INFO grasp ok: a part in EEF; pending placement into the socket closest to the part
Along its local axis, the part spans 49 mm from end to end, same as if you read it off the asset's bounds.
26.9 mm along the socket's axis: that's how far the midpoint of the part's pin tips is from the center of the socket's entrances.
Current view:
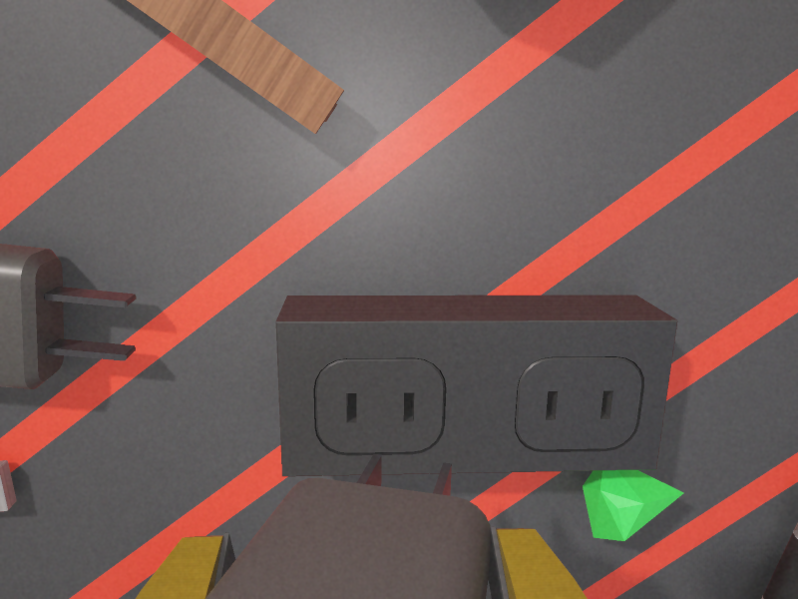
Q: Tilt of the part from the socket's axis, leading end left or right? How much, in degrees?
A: 16 degrees right

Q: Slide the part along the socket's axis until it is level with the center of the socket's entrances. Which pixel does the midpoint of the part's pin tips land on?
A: (402, 408)

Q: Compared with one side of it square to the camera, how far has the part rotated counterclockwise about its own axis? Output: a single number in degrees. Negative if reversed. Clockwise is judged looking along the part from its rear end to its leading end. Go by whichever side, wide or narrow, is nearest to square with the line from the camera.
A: 20

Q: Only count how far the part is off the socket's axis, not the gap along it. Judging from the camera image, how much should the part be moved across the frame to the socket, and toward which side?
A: 4.9 mm toward the left

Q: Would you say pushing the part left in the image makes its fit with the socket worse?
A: No

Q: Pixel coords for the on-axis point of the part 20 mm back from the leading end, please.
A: (384, 537)

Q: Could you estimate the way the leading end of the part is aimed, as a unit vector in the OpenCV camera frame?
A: [0.23, -0.21, 0.95]

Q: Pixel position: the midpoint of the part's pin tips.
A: (412, 473)

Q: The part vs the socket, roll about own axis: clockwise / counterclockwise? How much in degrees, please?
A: 0 degrees

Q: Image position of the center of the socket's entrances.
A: (380, 407)

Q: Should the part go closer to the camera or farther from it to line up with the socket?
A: Closer

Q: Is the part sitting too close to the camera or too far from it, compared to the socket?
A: Too far

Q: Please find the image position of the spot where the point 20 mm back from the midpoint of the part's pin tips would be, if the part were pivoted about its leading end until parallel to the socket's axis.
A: (422, 546)

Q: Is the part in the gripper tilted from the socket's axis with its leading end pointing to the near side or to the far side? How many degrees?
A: 5 degrees to the far side

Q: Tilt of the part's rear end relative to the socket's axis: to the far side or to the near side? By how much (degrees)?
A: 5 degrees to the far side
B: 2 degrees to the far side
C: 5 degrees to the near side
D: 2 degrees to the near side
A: C

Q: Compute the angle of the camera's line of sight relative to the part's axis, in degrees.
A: 30
